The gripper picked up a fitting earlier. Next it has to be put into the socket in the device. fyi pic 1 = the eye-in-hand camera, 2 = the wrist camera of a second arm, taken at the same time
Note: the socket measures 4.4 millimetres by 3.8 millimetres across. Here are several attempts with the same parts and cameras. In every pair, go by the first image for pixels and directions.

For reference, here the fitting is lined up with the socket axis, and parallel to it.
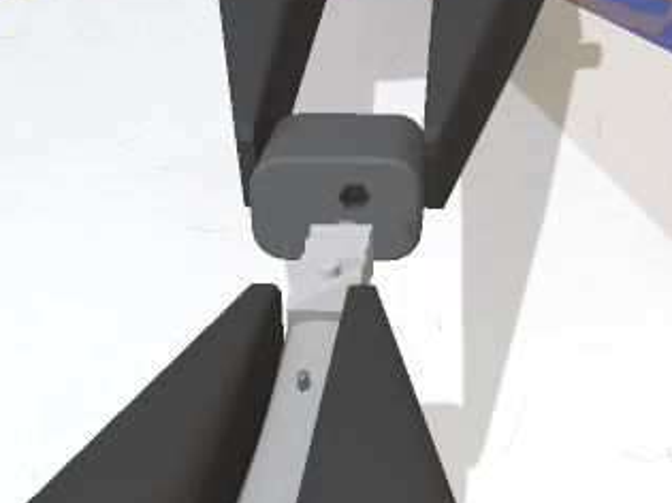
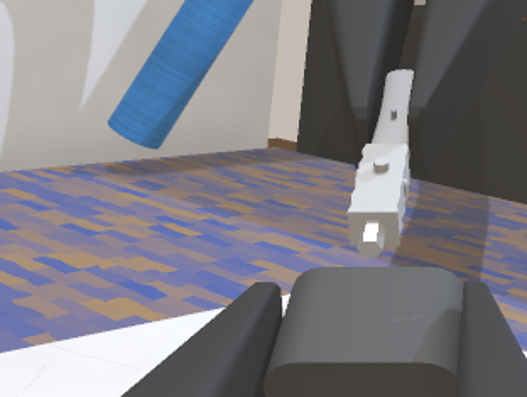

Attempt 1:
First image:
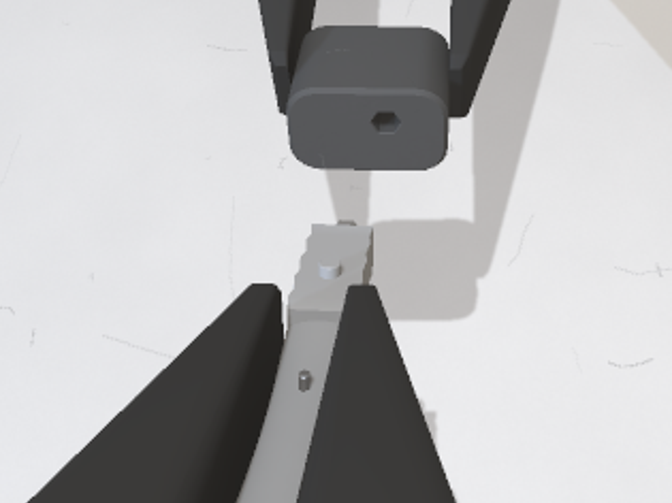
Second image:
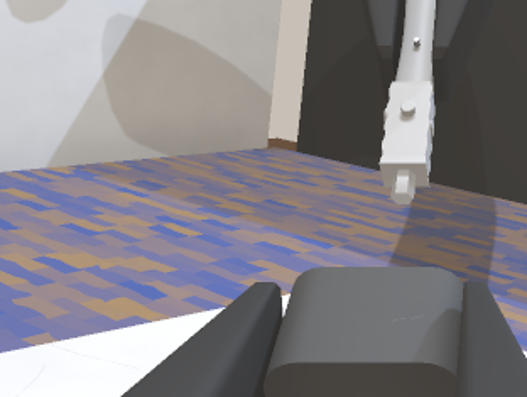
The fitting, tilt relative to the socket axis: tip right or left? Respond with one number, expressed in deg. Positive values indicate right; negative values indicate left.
+3
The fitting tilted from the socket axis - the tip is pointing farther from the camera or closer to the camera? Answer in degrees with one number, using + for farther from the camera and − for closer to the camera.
+17
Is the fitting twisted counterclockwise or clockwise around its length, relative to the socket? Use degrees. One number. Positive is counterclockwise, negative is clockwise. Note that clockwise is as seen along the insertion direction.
-1
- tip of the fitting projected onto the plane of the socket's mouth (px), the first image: (361, 123)
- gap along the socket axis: 21 mm

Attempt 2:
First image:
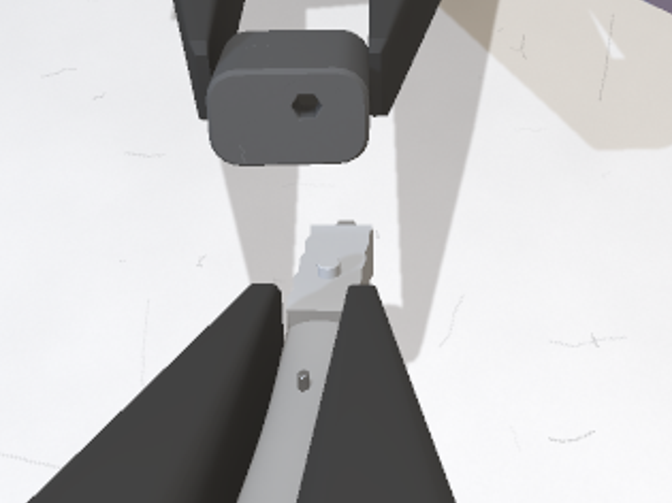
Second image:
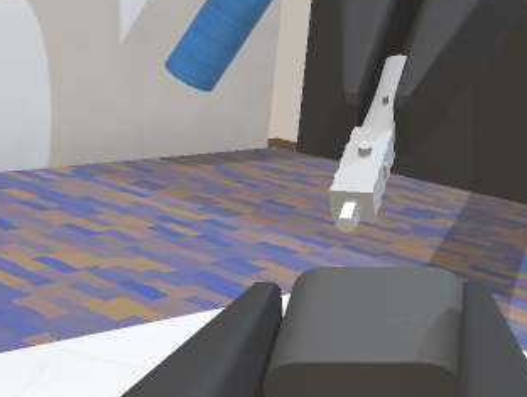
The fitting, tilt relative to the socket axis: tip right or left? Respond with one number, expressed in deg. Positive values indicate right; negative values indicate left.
+5
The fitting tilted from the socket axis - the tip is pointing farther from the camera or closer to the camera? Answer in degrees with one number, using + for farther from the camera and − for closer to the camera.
+3
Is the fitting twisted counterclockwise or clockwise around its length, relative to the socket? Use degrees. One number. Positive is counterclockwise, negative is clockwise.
0
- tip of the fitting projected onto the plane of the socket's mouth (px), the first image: (351, 148)
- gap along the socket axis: 23 mm

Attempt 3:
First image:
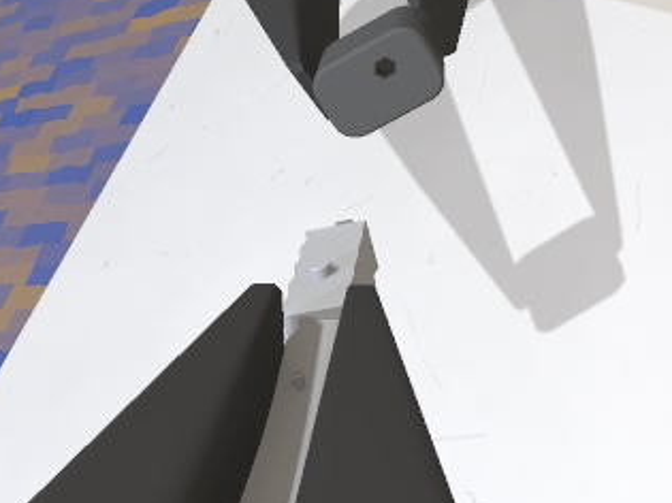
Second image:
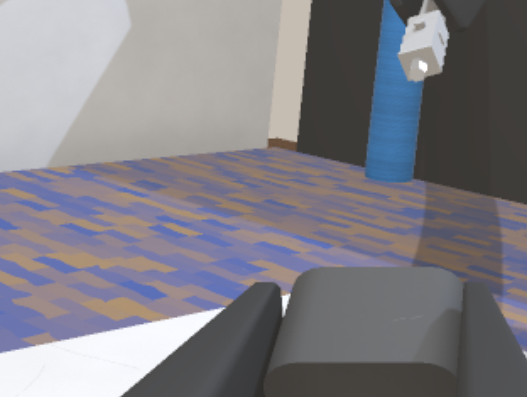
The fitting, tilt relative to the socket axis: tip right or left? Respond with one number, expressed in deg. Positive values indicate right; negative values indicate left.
+2
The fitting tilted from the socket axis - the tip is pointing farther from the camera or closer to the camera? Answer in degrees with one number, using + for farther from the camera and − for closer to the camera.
-1
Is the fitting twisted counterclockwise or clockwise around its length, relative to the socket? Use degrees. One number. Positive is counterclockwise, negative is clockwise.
-17
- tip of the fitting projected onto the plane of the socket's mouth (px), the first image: (374, 75)
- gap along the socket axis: 61 mm

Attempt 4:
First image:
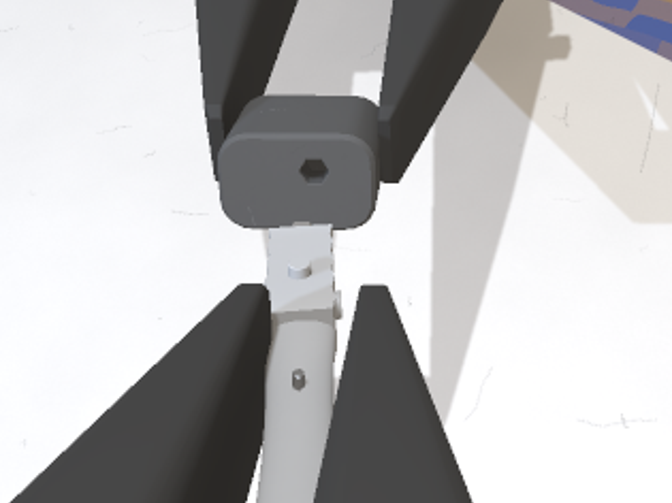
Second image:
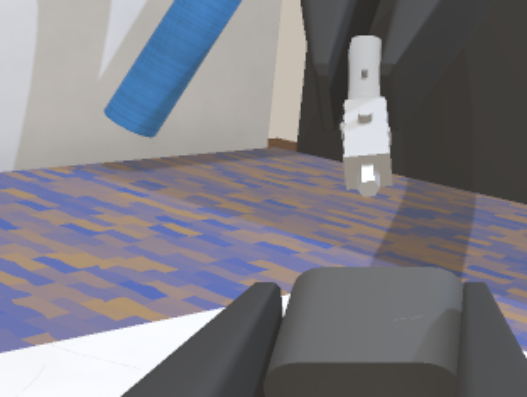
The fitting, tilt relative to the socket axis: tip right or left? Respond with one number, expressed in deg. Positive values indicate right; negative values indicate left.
-8
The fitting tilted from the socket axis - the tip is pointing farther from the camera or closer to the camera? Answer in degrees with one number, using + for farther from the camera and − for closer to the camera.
+3
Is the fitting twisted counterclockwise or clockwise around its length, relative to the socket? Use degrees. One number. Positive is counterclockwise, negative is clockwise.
0
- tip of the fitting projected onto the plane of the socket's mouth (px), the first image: (325, 161)
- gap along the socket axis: 21 mm
